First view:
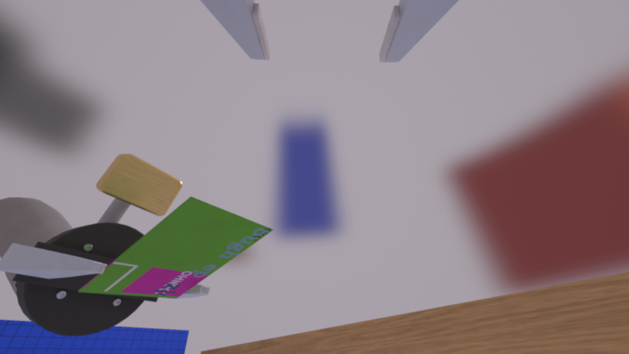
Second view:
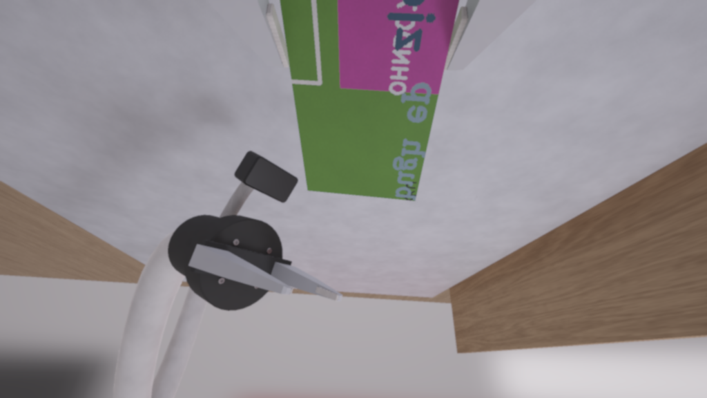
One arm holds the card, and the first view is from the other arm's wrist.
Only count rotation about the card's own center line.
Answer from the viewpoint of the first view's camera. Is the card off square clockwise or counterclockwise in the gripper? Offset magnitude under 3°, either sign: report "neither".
Counterclockwise
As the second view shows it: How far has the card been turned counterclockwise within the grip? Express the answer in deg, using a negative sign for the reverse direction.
-5.3
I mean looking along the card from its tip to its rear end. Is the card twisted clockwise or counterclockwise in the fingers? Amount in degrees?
Counterclockwise, 5.3°
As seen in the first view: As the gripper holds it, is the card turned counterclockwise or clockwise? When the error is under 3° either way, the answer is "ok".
Counterclockwise
